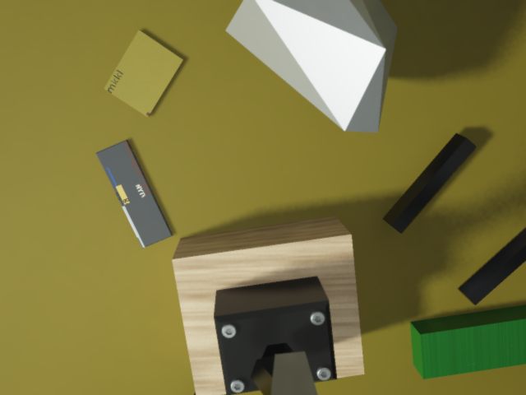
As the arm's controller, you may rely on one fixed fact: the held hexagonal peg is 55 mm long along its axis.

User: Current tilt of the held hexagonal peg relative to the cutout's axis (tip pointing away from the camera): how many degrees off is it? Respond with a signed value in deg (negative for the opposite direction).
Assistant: 17

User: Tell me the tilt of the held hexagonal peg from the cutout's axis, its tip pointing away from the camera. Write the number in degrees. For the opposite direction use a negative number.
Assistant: 17

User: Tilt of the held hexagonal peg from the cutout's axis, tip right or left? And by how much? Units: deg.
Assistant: 12 degrees left

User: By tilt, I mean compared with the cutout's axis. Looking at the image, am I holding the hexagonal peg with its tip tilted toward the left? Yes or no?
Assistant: Yes

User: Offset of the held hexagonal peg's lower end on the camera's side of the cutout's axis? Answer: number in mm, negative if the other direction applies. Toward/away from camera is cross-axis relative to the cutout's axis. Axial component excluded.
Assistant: 2.4

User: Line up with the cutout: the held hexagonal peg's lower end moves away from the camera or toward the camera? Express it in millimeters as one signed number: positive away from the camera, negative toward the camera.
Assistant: 2.4
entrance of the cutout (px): (278, 358)
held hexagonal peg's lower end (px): (267, 372)
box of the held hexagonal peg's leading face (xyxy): [250, 355, 283, 390]
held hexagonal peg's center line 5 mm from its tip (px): (270, 376)
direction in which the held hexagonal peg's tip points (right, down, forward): [-0.19, 0.13, 0.97]

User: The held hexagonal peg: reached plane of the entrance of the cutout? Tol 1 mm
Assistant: no
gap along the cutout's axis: 12.1 mm
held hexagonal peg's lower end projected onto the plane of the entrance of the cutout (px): (265, 355)
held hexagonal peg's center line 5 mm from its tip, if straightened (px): (268, 380)
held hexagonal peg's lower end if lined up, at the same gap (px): (281, 376)
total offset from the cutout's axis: 5.7 mm
